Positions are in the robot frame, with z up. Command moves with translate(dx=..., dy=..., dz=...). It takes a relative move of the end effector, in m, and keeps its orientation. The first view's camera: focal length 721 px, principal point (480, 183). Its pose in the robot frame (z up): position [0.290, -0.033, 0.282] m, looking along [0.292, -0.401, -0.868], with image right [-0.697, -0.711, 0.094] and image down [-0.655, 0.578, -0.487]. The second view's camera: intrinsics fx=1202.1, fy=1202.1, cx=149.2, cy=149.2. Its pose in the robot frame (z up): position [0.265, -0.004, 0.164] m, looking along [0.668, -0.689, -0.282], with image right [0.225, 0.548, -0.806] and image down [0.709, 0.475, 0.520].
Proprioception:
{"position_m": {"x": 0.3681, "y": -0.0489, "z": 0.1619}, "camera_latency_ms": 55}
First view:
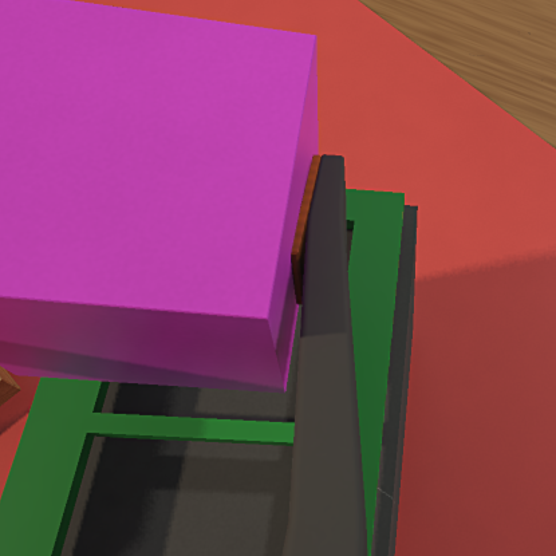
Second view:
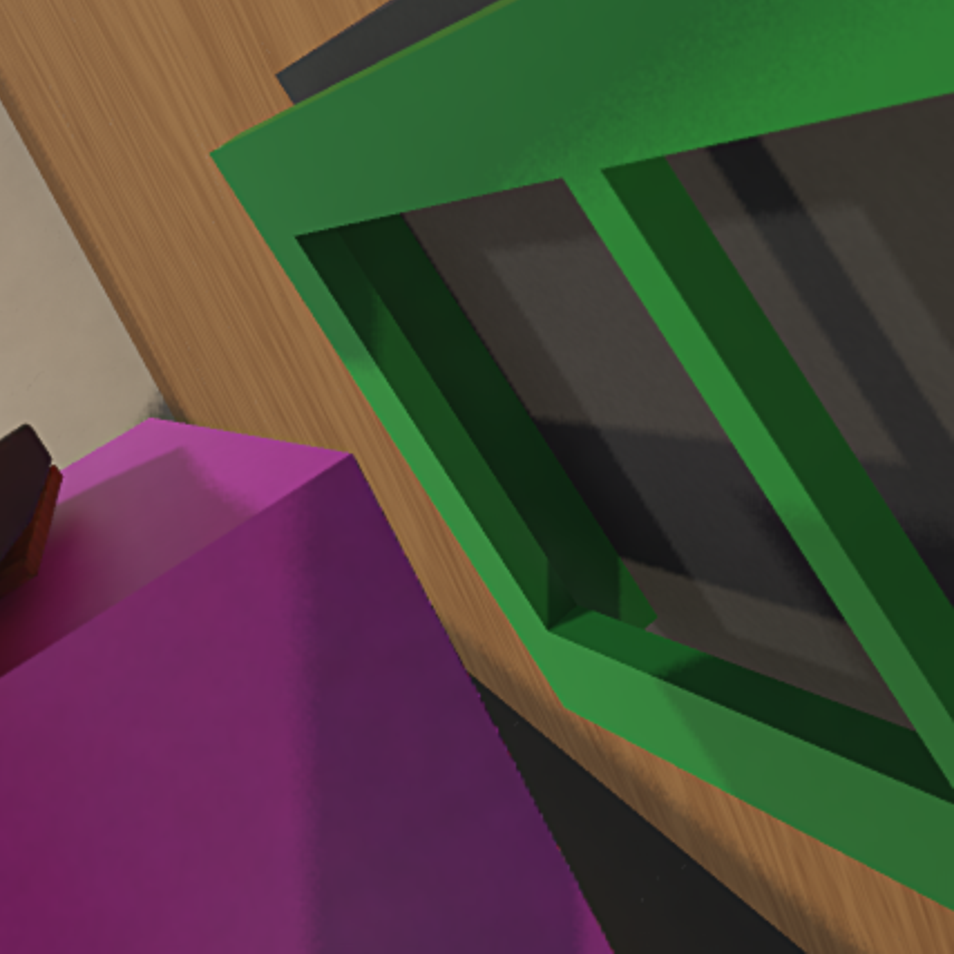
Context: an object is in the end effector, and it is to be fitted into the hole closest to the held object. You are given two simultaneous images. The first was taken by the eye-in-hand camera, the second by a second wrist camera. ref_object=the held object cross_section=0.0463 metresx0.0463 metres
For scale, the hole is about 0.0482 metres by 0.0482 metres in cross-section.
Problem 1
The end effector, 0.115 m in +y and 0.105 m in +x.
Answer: translate(dx=0.1050, dy=0.1150, dz=0.0000)
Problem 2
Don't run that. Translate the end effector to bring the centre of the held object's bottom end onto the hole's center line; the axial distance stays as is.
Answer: translate(dx=-0.0038, dy=-0.0035, dz=0.0000)
